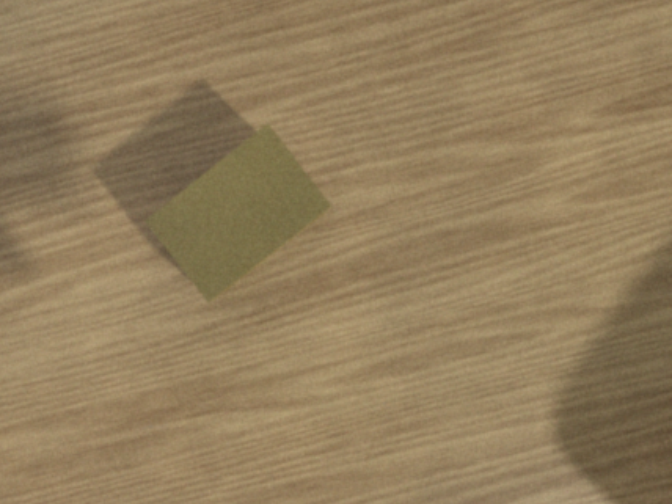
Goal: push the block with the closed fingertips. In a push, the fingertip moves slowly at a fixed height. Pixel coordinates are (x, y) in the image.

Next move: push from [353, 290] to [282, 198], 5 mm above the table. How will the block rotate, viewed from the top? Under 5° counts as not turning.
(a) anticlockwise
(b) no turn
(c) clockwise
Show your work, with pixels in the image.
In the image, it goes mostly up.
The center of mass is at [238, 217].
The push's line passes right of the center of mass.
Pushing up, right of the center of mass, turns it counterclockwise.
Answer: a
